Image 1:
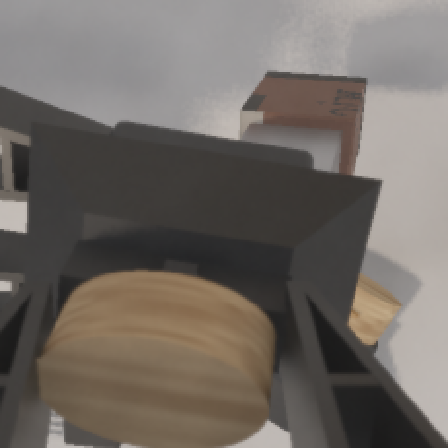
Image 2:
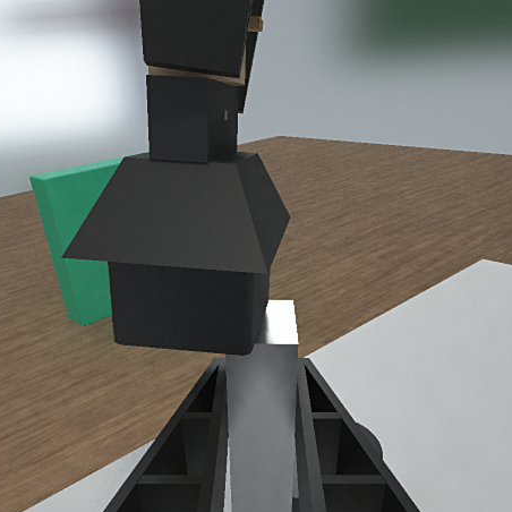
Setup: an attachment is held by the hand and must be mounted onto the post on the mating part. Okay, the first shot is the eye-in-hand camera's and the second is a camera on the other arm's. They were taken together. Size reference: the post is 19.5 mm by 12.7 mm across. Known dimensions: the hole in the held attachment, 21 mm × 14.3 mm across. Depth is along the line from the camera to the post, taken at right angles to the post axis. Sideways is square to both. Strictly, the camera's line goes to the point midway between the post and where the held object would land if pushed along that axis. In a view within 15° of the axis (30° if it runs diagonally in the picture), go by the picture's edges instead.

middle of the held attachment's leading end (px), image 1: (204, 207)
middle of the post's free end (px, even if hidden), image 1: (242, 274)
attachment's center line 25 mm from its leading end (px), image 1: (183, 281)
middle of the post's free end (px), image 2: (261, 320)
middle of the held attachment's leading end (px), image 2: (199, 320)
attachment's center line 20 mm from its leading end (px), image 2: (199, 201)
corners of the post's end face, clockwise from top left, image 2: (230, 300), (293, 300), (298, 343), (225, 343)
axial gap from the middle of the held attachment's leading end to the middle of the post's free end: 2.5 mm
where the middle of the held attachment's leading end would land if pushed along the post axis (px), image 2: (200, 333)
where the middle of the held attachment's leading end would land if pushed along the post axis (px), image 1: (207, 202)

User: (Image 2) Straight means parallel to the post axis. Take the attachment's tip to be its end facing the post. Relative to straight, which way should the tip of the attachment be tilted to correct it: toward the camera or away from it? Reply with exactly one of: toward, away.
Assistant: away

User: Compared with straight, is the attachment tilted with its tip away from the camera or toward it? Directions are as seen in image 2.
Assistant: It's tilted with its tip toward the camera.

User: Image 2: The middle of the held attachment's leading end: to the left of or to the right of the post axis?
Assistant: left

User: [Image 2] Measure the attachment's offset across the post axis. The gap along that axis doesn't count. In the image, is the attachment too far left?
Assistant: Yes

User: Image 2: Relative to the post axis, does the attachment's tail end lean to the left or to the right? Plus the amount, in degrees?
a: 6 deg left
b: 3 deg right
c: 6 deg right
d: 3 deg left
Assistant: b

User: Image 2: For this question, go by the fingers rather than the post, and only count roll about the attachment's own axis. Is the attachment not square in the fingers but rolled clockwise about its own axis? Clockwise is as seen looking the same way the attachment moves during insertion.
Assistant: yes

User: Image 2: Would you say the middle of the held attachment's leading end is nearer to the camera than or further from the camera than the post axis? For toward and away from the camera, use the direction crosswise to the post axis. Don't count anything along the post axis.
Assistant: nearer

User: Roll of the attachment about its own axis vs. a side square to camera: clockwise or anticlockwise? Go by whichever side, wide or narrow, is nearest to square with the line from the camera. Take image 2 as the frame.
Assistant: clockwise

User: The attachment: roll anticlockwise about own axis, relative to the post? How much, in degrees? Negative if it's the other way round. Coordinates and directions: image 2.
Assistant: -6

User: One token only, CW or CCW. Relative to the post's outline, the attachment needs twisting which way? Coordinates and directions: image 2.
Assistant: CCW
